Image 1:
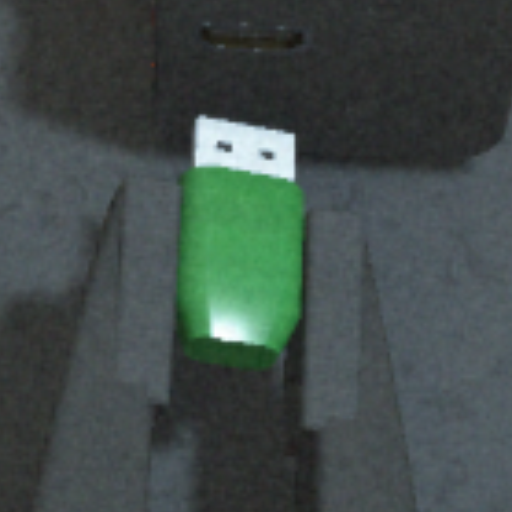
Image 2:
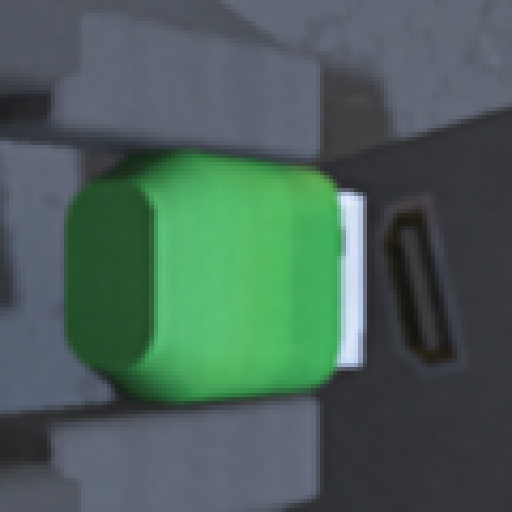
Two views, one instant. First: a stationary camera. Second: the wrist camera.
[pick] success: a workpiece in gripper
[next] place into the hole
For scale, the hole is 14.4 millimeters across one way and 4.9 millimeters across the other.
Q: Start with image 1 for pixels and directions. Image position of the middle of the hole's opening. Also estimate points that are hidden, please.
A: (252, 39)
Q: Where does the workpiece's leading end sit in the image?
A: (242, 132)
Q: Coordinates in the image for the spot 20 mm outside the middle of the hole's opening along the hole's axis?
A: (245, 164)
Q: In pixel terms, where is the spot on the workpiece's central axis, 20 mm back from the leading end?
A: (235, 259)
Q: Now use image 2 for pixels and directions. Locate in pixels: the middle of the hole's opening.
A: (416, 288)
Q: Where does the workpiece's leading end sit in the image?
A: (339, 280)
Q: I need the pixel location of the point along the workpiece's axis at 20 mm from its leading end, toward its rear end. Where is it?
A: (218, 277)
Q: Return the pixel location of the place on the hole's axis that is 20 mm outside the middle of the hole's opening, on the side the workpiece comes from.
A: (311, 288)
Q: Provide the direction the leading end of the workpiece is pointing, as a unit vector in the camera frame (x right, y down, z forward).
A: [0.40, 0.00, 0.92]
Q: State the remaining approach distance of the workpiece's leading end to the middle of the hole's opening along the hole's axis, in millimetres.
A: 15.1 mm
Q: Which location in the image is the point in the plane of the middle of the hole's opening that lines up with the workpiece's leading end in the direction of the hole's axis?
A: (416, 280)
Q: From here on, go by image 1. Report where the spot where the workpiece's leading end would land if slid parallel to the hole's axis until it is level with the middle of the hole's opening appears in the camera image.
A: (247, 38)
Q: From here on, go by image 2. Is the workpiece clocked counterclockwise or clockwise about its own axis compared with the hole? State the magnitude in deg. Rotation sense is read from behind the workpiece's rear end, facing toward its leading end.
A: 14° clockwise
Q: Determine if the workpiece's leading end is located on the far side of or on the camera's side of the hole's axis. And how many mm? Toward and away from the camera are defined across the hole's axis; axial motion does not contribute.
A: 0.0 mm
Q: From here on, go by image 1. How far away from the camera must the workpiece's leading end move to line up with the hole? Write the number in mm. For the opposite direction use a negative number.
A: 0.2
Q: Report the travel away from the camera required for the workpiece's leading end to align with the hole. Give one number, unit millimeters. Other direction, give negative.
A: 0.2
